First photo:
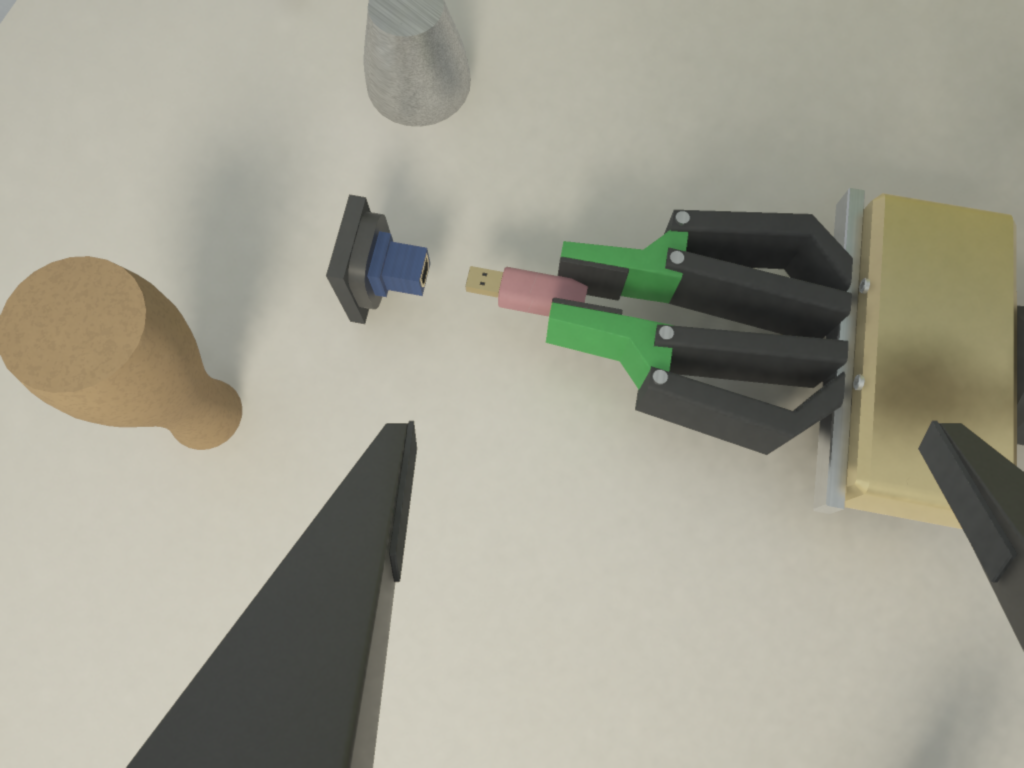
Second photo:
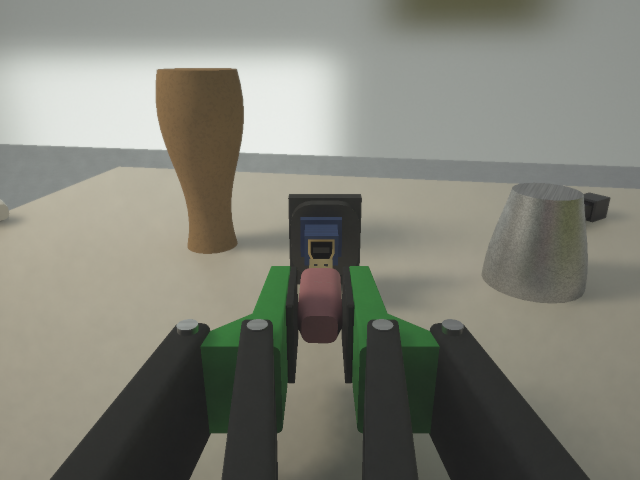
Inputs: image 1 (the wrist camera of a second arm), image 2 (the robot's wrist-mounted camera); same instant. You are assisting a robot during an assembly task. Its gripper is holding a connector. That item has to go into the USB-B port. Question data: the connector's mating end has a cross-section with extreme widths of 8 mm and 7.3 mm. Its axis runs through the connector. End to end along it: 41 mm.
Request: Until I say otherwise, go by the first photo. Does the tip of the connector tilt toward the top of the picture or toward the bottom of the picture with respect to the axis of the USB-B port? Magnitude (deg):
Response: 1° up

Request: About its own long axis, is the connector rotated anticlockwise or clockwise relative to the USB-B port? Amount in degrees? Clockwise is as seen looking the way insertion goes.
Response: 0°

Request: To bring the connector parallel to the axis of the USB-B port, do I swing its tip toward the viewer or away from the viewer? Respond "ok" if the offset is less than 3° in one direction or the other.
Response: ok

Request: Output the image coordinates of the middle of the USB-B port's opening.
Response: (424, 272)

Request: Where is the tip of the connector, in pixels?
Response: (468, 280)

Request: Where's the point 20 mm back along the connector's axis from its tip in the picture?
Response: (524, 290)

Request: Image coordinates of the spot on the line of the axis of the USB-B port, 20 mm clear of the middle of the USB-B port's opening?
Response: (480, 282)

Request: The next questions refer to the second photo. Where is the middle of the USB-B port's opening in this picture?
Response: (321, 251)

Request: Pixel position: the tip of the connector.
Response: (320, 267)

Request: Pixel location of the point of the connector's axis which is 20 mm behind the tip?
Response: (320, 293)

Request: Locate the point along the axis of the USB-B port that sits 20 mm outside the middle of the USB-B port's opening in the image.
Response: (321, 273)

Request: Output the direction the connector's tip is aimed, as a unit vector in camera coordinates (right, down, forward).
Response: [0.01, -0.37, 0.93]

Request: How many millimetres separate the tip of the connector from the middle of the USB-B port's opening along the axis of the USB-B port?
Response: 15.5 mm

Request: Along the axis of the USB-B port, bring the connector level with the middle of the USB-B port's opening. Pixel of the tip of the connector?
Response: (320, 251)

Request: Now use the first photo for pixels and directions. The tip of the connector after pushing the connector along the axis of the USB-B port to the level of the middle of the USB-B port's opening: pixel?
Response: (424, 272)

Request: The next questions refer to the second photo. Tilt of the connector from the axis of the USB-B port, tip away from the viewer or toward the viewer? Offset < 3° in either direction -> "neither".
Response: neither
